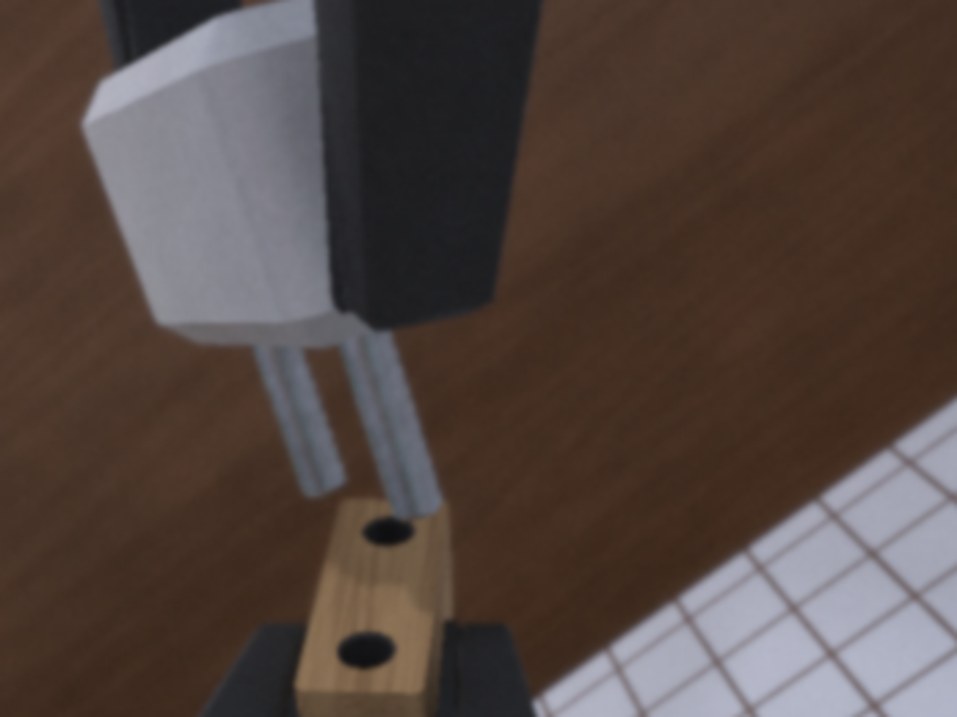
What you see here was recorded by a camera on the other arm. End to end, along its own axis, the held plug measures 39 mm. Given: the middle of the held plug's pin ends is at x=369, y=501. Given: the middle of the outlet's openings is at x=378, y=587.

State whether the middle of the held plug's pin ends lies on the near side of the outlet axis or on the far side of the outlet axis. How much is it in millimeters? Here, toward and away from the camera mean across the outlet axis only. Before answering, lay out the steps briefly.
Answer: Tip at x=369, y=501, outlet at x=378, y=587
Gap along the axis ≈ 9.9 mm
Pushed straight in, it lands at x=377, y=587
Its miss has a component of 0.0 px to the far side
Scale that way ≈ 6.2 px/mm
Offset = 0.0 / 6.2 = 0.0 mm
So: 0.0 mm
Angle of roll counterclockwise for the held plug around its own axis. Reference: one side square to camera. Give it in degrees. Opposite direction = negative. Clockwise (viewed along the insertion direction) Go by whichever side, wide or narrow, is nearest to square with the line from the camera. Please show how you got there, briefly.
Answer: Across its tip, its midline runs from x=350, y=509 to x=389, y=492
Square to the camera, that would run from x=348, y=507 to x=391, y=494
So it's rolled about 23° counterclockwise
So: 23
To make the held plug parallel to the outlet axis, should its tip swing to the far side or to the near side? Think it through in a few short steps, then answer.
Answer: If it were straight, the held plug would be seen about 57° from end-on
It's seen about 75° from end-on
Its back end leans 75 - 57 = 18° to the far side, so its tip points to the near side
So: far side
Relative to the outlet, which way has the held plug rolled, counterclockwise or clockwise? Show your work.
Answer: Across its tip, its midline runs from x=350, y=509 to x=389, y=492
Matched to the outlet, that would run from x=348, y=506 to x=391, y=495
So it's rolled about 38° counterclockwise
So: counterclockwise
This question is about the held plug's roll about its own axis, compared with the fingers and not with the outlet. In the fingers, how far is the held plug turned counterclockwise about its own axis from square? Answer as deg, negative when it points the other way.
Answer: 6
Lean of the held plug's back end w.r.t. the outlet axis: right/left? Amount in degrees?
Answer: 13 degrees left
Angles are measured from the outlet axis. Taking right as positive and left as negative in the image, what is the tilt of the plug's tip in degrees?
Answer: 13°
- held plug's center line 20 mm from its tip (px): x=298, y=282
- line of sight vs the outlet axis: 53 degrees
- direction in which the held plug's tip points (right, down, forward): [0.26, 0.87, 0.42]
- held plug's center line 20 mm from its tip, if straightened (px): x=351, y=293
